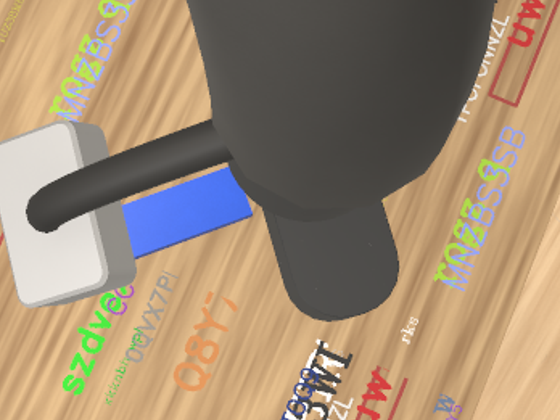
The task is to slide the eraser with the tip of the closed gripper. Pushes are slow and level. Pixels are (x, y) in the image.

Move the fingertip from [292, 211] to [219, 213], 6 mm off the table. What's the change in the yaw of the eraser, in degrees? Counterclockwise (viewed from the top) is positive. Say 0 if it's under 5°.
0
